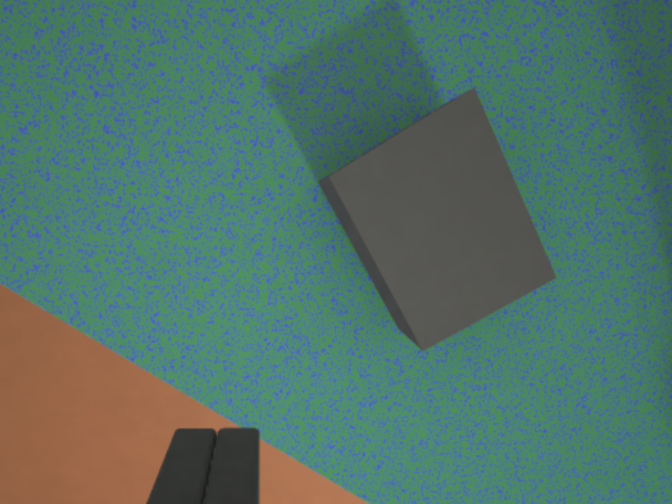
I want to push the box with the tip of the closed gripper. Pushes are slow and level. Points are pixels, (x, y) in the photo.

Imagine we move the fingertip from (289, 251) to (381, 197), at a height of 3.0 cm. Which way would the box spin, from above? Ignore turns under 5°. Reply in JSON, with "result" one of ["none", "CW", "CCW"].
{"result": "CW"}

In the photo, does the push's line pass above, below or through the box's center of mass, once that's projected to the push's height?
Above it

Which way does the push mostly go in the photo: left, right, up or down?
right
